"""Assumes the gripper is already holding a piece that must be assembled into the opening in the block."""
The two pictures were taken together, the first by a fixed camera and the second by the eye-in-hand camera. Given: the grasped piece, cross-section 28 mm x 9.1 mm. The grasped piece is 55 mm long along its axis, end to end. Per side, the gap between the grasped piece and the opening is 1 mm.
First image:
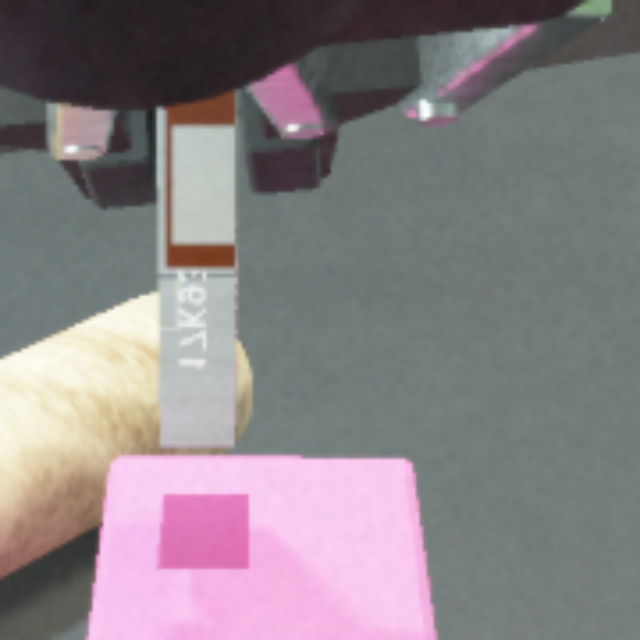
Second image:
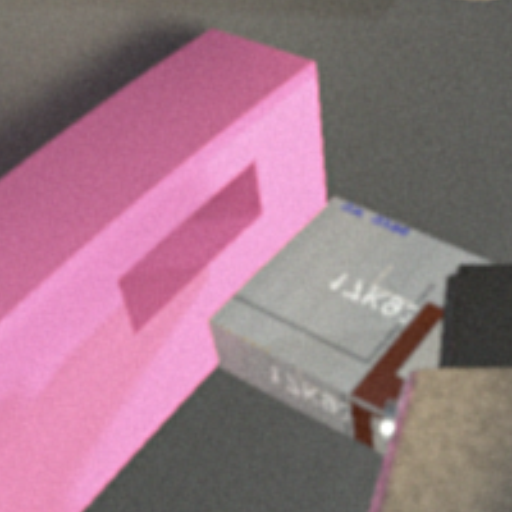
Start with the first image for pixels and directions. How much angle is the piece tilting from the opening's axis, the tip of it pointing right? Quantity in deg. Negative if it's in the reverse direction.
0
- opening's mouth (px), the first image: (204, 530)
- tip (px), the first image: (199, 416)
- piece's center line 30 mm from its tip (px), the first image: (197, 180)
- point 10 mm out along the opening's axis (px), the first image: (204, 454)
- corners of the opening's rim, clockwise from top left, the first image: (163, 493), (249, 494), (248, 569), (157, 569)
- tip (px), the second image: (275, 277)
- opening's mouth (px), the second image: (195, 244)
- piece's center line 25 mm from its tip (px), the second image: (429, 350)
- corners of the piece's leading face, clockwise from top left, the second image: (207, 319), (330, 199), (334, 241), (217, 360)
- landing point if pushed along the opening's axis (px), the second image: (196, 239)
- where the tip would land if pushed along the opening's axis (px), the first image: (199, 529)
